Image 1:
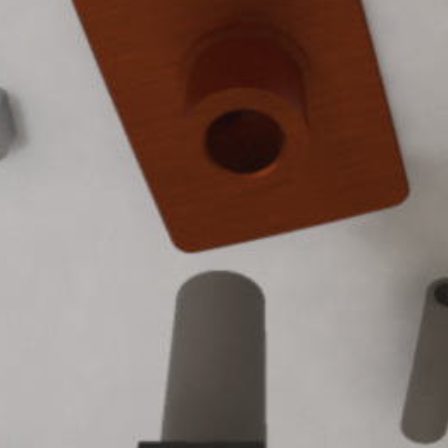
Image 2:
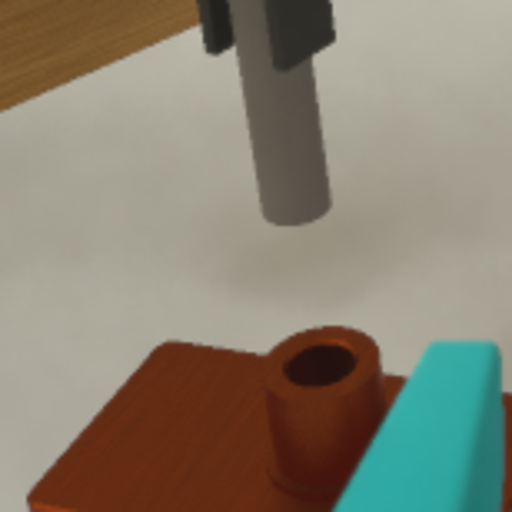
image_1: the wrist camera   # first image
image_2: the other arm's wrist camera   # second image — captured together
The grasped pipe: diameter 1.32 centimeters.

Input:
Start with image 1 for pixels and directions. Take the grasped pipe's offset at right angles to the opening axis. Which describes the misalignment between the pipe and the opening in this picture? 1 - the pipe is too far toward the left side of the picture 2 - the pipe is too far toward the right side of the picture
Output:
1

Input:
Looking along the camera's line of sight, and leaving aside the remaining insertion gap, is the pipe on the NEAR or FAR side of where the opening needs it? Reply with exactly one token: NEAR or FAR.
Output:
FAR
